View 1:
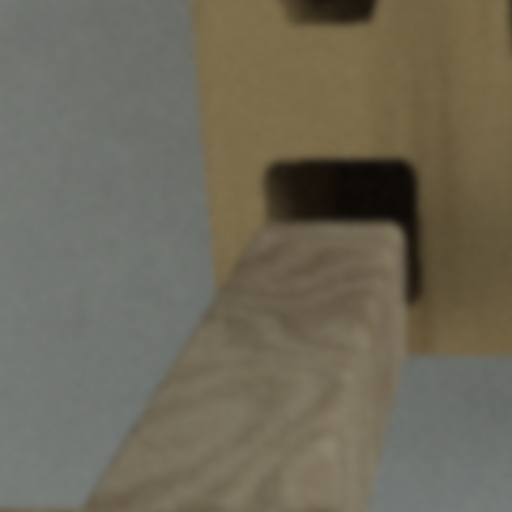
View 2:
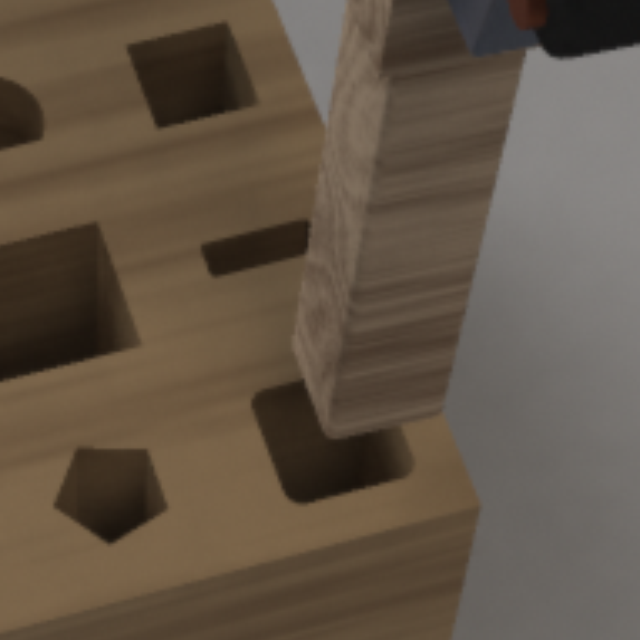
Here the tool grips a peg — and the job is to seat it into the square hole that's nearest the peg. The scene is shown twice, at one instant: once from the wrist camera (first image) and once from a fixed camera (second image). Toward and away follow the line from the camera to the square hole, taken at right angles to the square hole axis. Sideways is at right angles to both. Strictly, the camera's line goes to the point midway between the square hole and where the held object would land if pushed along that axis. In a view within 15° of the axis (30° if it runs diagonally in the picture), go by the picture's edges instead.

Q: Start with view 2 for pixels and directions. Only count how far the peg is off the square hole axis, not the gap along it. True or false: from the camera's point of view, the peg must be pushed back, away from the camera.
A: False
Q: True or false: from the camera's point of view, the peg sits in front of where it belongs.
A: False
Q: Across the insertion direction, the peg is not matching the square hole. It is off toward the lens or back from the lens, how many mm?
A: Back from the lens, 1.6 mm.
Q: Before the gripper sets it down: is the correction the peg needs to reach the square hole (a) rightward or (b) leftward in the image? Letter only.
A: b
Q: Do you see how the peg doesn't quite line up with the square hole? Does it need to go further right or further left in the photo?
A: It needs to go further left.
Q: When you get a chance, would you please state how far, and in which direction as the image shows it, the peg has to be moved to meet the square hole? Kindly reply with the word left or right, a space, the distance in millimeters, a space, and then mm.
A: left 2.8 mm
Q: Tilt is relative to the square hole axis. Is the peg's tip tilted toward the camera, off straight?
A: Yes.
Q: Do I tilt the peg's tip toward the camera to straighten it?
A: No.
